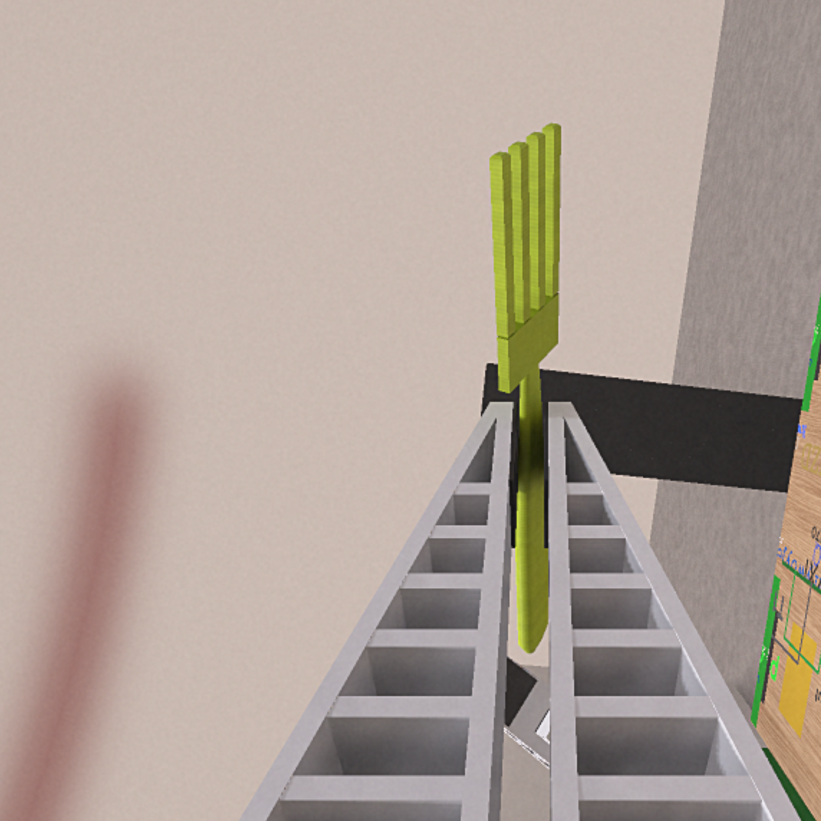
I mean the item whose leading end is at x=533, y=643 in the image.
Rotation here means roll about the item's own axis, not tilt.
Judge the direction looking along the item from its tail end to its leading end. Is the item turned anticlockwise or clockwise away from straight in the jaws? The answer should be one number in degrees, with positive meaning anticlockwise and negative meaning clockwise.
-27

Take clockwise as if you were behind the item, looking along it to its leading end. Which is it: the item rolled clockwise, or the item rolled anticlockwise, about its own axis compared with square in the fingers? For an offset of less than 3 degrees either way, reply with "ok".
Clockwise
